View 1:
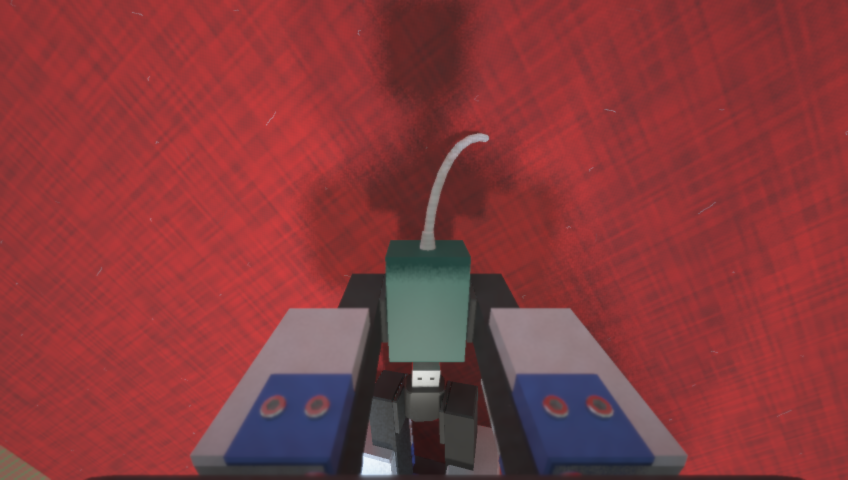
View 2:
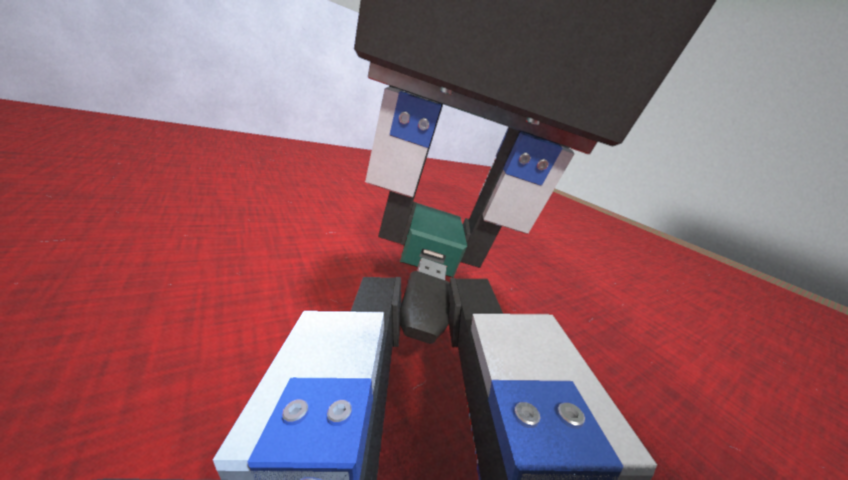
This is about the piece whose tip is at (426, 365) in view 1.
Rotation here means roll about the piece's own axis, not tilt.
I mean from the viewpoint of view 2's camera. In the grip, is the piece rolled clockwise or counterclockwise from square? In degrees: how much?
clockwise, 17°
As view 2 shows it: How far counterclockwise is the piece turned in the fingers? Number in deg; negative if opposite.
-17
